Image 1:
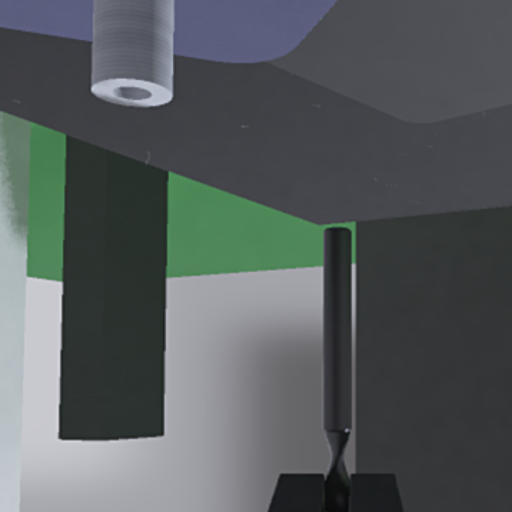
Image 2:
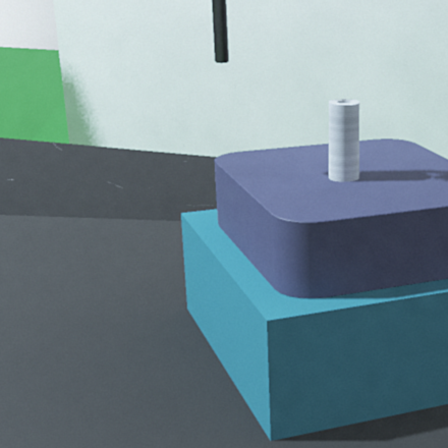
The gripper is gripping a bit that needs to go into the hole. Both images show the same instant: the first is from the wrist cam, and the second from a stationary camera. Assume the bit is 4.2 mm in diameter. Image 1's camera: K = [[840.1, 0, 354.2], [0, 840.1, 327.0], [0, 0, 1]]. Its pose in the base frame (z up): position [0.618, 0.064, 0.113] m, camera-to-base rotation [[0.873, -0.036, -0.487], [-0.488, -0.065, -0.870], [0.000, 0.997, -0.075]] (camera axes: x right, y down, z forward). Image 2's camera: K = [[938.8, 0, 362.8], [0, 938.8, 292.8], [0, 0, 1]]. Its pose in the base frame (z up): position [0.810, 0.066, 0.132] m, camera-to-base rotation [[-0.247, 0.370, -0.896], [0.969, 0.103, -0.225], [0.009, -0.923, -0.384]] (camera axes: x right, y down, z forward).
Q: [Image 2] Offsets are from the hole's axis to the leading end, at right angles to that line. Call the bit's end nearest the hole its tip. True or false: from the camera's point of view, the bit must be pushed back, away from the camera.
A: False

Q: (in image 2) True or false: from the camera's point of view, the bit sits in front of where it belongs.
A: False

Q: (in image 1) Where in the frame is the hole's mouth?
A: [132, 93]

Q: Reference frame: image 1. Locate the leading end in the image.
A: [337, 229]

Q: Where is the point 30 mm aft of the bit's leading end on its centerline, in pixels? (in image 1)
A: [337, 438]

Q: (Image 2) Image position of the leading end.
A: [221, 62]

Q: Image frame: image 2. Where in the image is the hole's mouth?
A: [344, 101]

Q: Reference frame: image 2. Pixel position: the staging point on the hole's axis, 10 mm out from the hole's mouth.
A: [344, 66]

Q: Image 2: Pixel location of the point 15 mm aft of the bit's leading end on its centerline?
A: [219, 7]

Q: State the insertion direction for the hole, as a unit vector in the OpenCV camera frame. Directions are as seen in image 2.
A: [-0.01, 0.92, 0.38]

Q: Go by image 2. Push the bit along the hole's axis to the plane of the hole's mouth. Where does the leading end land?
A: [223, 99]

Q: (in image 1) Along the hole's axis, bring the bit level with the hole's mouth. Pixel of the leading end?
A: [337, 156]

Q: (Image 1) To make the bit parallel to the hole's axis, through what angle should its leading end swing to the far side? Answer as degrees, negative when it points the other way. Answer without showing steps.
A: 0
